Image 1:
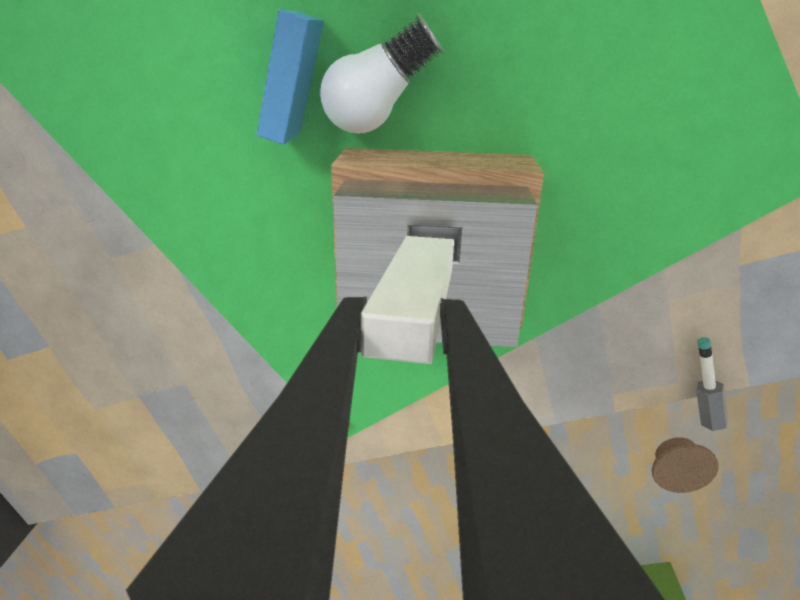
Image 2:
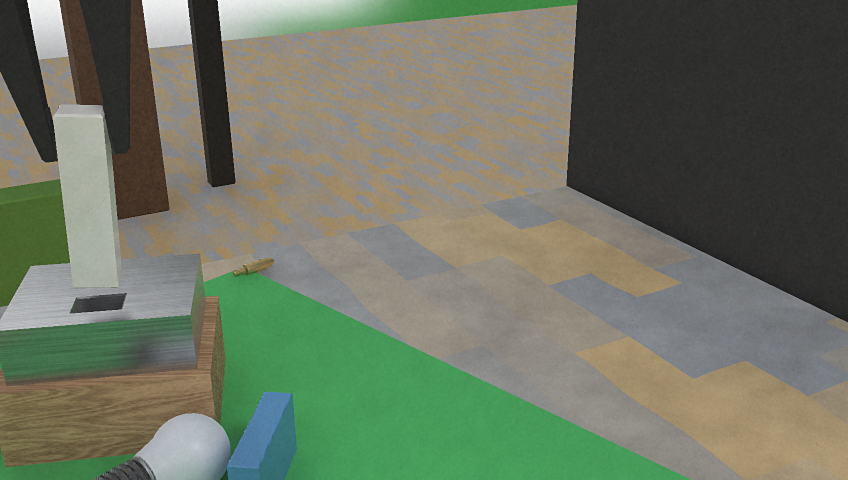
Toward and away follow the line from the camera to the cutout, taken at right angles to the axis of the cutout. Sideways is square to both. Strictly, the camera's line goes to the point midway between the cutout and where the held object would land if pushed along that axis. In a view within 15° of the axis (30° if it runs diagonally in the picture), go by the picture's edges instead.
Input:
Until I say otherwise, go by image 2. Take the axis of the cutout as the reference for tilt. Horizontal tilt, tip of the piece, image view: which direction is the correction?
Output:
Right
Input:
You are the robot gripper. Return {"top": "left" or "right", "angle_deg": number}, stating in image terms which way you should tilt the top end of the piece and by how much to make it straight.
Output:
{"top": "left", "angle_deg": 3}
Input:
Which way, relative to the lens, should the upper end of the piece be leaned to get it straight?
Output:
Away from the lens
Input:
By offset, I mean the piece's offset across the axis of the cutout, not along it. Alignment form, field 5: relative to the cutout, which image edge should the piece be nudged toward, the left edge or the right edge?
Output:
Left edge
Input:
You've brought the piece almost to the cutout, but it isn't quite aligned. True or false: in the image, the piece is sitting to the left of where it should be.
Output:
False
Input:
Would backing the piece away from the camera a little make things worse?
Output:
No
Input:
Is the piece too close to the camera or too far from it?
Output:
Too close
